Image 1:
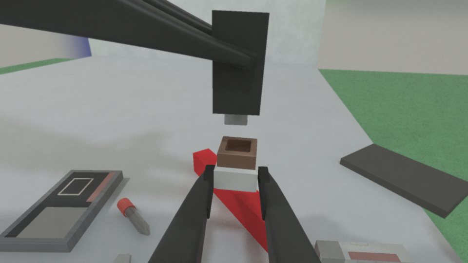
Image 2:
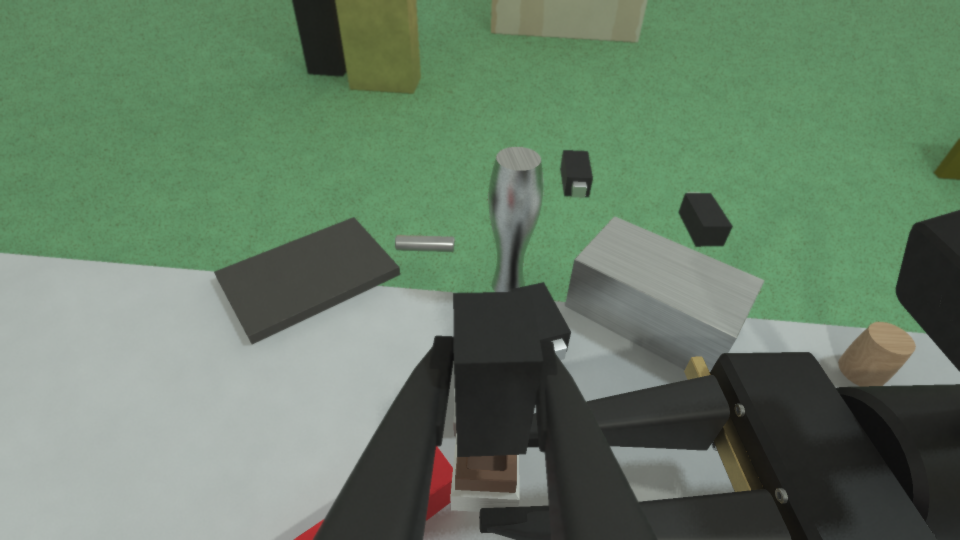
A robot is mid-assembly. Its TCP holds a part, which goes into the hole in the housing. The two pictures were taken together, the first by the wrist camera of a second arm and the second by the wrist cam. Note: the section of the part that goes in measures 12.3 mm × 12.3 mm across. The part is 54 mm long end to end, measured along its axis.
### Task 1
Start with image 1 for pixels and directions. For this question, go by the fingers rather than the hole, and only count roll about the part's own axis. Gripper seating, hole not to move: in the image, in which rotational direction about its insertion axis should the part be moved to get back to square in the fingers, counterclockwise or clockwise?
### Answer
Clockwise

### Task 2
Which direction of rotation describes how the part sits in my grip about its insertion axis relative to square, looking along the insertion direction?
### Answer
Counterclockwise

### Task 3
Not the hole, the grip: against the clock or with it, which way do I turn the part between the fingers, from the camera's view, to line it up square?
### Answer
with

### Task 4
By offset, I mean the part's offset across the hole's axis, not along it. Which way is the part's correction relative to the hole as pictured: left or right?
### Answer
Right

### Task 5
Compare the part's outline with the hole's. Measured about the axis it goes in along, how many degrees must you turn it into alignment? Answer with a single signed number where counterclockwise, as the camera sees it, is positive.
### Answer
-5.5 degrees

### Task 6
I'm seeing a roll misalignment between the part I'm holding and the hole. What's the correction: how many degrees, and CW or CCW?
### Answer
5.5° CW

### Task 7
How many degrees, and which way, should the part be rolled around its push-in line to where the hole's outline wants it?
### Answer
5.5° clockwise.
